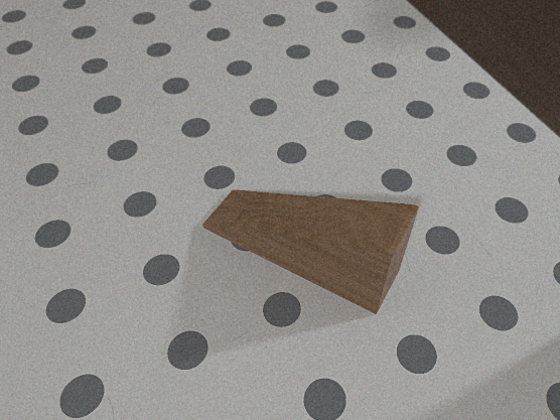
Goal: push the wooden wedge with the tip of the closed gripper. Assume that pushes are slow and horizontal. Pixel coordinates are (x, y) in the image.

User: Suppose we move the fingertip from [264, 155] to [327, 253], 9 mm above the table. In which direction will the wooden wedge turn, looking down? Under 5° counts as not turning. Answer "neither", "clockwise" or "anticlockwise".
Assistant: anticlockwise
